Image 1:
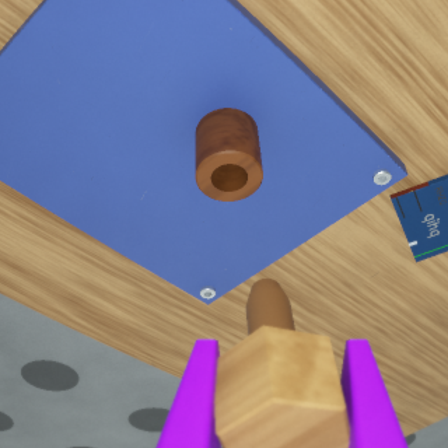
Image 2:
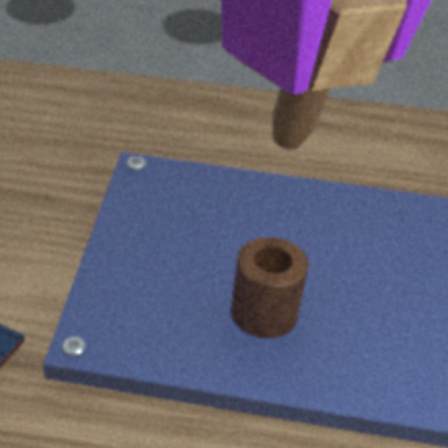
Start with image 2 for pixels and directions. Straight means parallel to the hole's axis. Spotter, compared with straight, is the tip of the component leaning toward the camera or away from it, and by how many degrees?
Away from the camera, 8°

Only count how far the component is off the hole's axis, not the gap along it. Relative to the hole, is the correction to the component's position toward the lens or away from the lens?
Away from the lens

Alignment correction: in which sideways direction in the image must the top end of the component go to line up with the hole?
Left

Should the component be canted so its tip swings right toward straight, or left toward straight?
Right

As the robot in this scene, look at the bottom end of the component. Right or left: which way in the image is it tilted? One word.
left

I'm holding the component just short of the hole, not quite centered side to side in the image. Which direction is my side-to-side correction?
Rightward.

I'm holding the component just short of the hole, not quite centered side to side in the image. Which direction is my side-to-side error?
Leftward.

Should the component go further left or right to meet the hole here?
right
